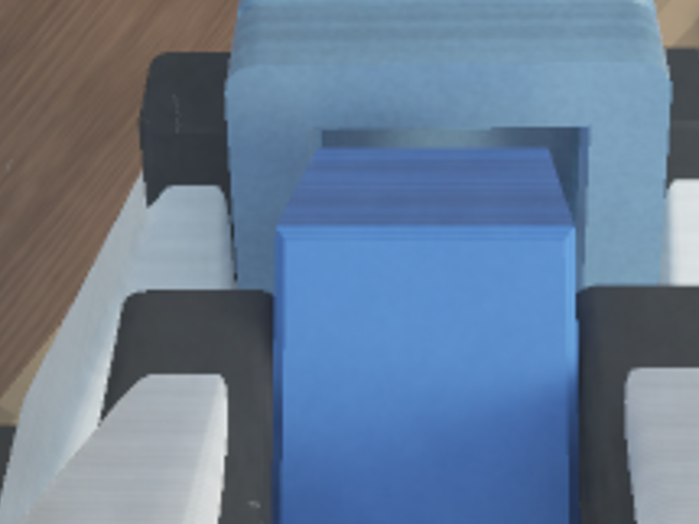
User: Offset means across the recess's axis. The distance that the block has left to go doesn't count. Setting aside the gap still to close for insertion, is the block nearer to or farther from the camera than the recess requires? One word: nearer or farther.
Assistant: nearer

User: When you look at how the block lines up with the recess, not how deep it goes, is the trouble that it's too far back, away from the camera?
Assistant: No

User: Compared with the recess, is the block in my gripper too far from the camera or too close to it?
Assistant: It's too close to the camera.

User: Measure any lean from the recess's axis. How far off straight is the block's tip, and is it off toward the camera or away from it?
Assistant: 34°, away from the camera

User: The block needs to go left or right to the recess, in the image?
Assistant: Right
